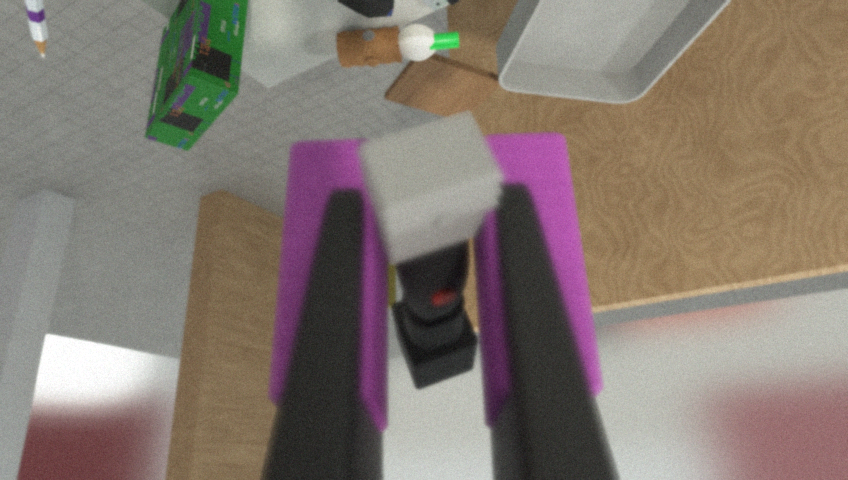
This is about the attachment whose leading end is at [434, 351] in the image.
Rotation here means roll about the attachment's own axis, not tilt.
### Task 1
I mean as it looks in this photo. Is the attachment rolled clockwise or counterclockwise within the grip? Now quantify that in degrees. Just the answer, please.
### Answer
19° counterclockwise

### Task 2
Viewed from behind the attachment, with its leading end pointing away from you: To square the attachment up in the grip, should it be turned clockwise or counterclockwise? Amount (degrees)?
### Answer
19° clockwise
